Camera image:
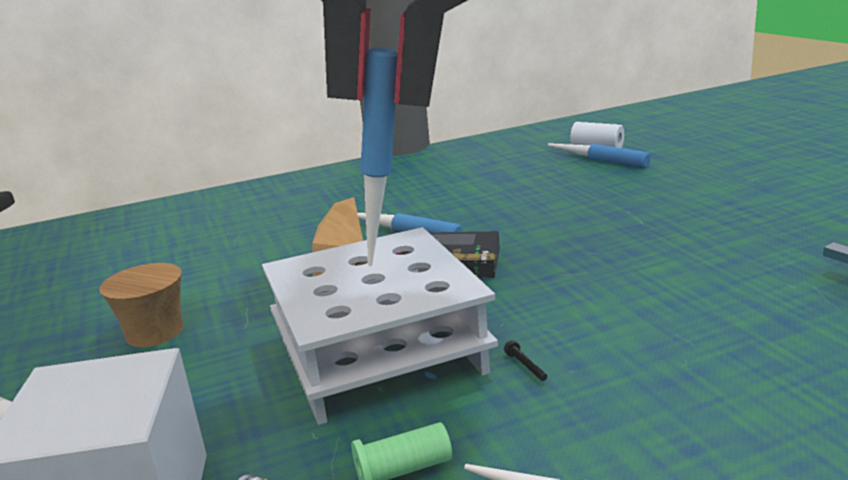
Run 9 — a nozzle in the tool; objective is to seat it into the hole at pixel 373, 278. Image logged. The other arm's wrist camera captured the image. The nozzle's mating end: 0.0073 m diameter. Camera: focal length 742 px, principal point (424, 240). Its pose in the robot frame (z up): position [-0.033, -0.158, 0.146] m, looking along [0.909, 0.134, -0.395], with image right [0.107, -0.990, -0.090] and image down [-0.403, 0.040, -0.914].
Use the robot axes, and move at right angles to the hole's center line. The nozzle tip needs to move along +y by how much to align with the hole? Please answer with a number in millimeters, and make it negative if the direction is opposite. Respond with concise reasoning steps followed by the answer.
Move right ≈ 0.4 mm, along [0.23, -0.97, 0.00]
Move to the far side ≈ 10.8 mm, along [0.97, 0.23, 0.00]
y: 0.4 × -0.97 + 10.8 × 0.23 = 2.1 mm
Answer: 2.1
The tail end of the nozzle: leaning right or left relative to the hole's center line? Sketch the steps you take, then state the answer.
Tip at (370, 265)
50 mm back along its center line: (378, 118)
If it were straight, that would be at (350, 118)
The difference has a component of 27.8 px right
At about 3.28 px/mm, that's 27.8 / 3.28 = 8.5 mm
Its tail end leans asin(8.5 / 50) = 10° that way, so its tip points left
Answer: Right
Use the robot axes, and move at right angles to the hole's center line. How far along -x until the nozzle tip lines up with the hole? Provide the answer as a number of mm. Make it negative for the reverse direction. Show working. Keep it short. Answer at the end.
Move right ≈ 0.4 mm, along [0.23, -0.97, 0.00]
Move to the far side ≈ 10.8 mm, along [0.97, 0.23, 0.00]
x: 0.4 × 0.23 + 10.8 × 0.97 = 10.6 mm
Answer: -10.6
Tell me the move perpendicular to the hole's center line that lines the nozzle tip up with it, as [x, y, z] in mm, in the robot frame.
[10.6, 2.0, 0.0]
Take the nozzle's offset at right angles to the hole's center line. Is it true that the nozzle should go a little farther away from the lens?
Yes
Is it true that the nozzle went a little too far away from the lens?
No
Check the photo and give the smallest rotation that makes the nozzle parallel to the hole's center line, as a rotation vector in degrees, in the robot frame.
[-10, -1, 0]
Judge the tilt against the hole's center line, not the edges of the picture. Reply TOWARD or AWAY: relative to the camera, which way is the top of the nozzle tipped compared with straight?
TOWARD
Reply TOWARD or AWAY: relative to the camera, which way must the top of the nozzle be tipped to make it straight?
AWAY
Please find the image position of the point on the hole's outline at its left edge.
(361, 280)
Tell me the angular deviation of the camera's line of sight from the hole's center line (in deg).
64
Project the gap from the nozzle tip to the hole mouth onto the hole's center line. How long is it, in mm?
10.3 mm
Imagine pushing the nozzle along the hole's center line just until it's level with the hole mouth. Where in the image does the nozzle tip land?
(373, 292)
